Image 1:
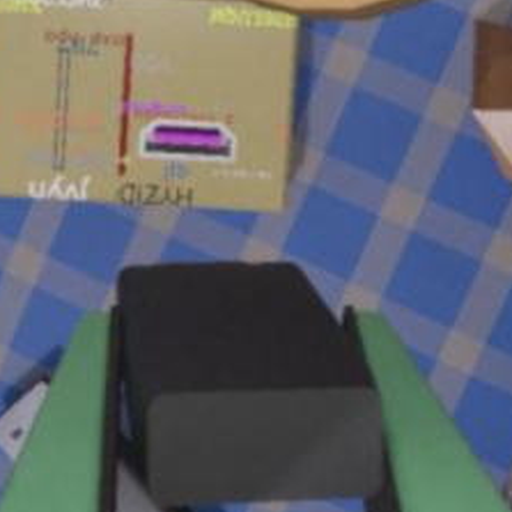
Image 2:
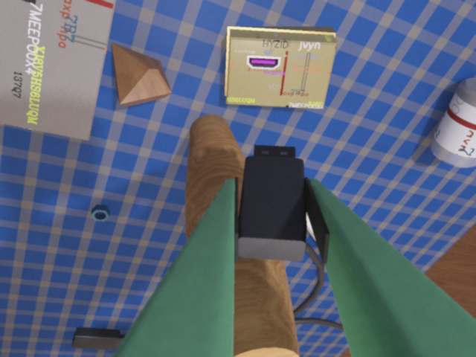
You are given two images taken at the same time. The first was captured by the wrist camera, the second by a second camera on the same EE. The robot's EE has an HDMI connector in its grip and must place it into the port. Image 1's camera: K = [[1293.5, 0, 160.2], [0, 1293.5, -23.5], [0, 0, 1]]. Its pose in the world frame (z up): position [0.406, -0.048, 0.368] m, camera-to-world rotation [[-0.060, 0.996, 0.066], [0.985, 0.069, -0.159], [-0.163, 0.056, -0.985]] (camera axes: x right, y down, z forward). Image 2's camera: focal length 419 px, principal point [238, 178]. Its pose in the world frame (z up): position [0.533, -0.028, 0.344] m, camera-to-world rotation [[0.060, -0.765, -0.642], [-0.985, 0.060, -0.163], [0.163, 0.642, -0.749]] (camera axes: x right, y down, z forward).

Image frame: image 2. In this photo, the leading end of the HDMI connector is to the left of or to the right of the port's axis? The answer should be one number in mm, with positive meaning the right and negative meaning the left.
0.5

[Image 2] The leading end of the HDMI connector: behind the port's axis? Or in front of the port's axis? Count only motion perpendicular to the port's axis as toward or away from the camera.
in front

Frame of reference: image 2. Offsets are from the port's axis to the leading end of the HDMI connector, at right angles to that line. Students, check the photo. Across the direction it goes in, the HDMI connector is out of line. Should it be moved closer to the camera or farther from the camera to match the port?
Farther
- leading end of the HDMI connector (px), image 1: [199, 281]
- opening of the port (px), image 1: [188, 140]
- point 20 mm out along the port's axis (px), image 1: [190, 165]
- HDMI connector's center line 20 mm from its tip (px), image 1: [223, 342]
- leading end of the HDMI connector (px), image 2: [274, 150]
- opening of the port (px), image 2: [263, 62]
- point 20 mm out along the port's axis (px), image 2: [265, 82]
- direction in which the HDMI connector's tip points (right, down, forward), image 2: [0.08, -0.66, 0.75]
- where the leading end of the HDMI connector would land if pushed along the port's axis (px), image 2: [264, 60]
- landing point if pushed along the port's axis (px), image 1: [186, 147]
